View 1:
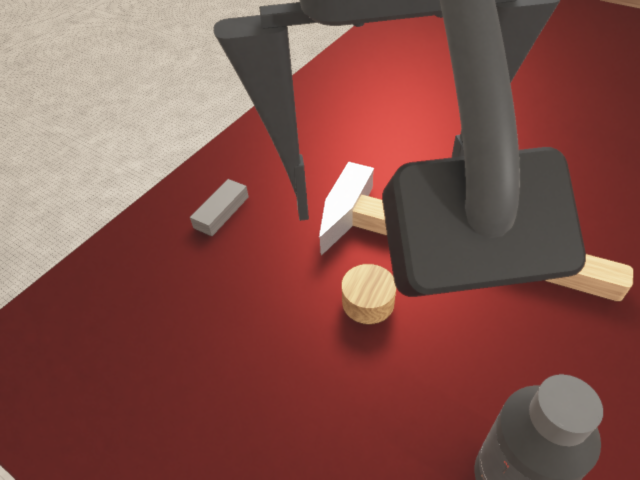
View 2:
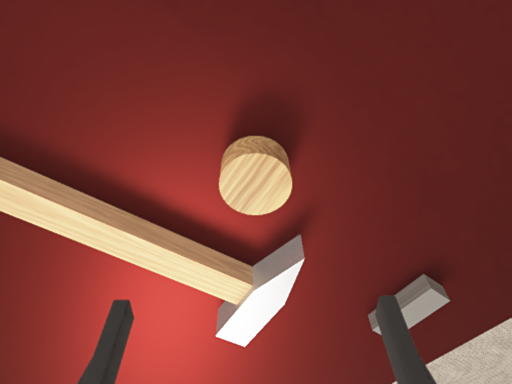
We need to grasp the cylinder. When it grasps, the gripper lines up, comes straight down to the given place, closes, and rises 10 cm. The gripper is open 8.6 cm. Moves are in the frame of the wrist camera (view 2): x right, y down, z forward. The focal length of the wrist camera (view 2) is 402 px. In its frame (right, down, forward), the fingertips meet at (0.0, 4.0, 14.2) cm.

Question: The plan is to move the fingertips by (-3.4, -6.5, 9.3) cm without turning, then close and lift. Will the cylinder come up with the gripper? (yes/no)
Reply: no

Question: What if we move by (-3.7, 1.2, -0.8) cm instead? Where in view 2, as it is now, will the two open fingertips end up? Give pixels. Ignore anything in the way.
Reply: (14, 351) and (273, 347)

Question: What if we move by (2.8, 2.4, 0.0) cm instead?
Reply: (213, 377) and (456, 373)

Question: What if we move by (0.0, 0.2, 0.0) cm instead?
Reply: (132, 313) and (376, 309)

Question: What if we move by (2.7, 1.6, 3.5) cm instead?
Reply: (219, 321) and (415, 319)

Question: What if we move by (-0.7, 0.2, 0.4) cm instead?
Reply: (115, 309) and (352, 306)

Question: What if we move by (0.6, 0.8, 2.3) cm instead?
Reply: (164, 310) and (374, 307)
